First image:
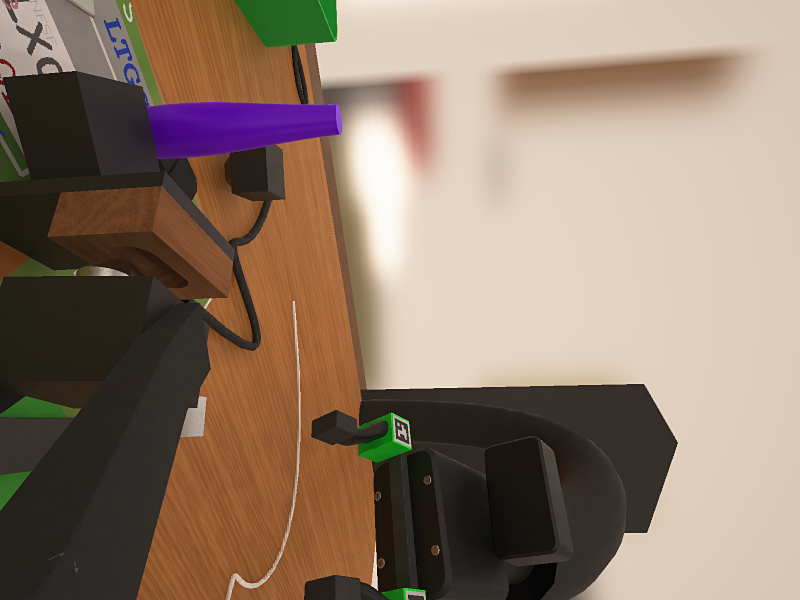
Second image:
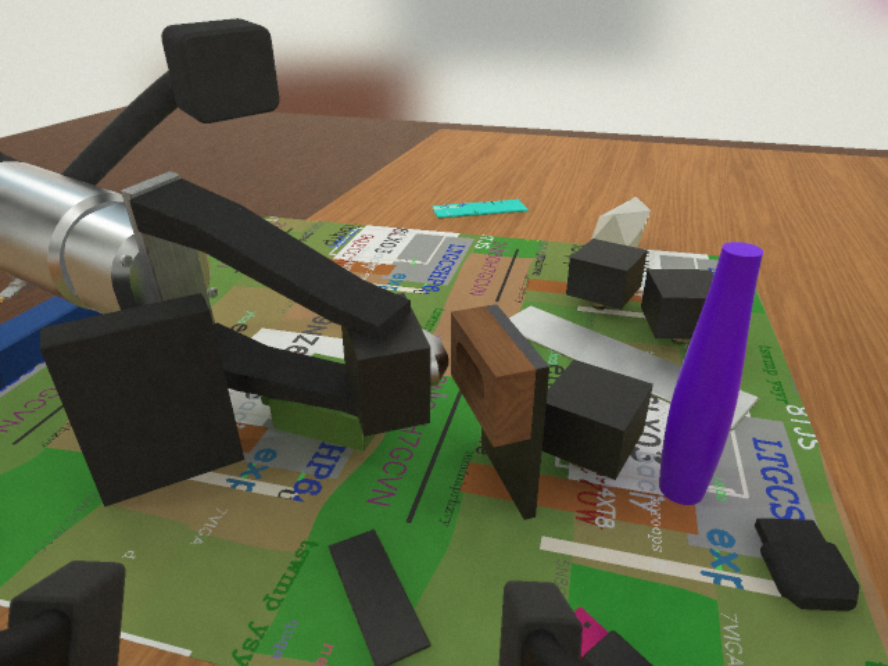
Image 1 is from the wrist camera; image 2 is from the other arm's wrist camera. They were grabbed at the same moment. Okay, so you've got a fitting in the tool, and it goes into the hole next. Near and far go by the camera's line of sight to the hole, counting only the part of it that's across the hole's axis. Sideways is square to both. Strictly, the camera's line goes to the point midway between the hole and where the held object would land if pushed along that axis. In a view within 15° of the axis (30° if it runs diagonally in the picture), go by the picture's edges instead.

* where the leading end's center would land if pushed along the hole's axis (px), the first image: (132, 250)
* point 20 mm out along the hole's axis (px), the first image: (137, 333)
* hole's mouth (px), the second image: (469, 371)
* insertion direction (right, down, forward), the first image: [0.00, -0.93, 0.37]
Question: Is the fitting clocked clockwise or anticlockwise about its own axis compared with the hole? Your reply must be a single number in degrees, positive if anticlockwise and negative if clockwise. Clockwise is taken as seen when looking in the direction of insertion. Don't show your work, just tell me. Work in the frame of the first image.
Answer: -6
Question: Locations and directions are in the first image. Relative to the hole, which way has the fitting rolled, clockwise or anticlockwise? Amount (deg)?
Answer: 6° clockwise
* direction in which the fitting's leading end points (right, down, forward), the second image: [0.95, -0.16, 0.26]
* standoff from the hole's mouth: 6 mm
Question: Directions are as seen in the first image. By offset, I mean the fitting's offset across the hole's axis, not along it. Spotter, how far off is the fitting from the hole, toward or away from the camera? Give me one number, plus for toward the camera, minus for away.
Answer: +11 mm
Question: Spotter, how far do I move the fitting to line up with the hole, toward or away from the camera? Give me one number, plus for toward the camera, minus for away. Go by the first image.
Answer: -11 mm
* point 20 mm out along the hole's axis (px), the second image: (415, 381)
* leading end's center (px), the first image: (128, 269)
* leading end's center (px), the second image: (443, 352)
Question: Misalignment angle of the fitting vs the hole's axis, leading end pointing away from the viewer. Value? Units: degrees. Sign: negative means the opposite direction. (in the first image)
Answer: 0
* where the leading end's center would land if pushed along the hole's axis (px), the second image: (458, 349)
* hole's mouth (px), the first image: (151, 269)
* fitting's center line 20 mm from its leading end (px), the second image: (390, 361)
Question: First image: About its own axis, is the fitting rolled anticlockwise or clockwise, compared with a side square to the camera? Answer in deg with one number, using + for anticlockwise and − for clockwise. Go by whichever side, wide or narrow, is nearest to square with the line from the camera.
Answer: 32
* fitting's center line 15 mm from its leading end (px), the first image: (116, 322)
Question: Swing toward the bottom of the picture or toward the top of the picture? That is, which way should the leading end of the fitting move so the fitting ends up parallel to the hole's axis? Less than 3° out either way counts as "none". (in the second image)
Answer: none
